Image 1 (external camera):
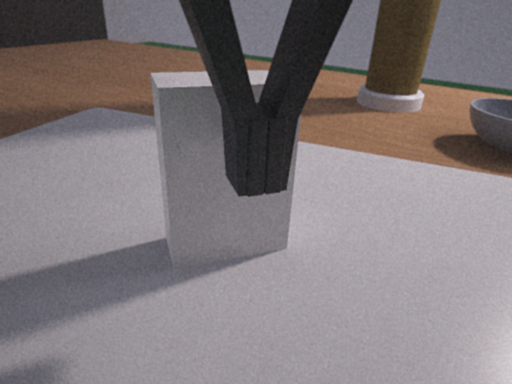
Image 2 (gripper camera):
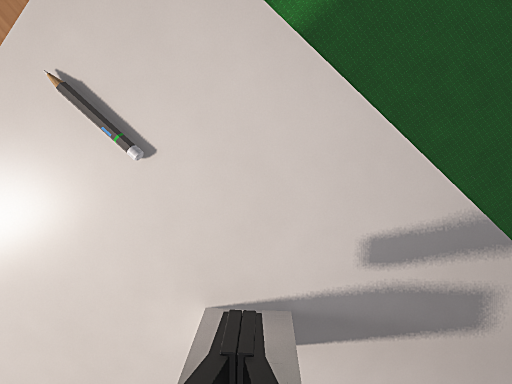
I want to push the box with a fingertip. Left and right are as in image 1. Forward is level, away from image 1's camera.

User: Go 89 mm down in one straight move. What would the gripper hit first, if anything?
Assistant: The table
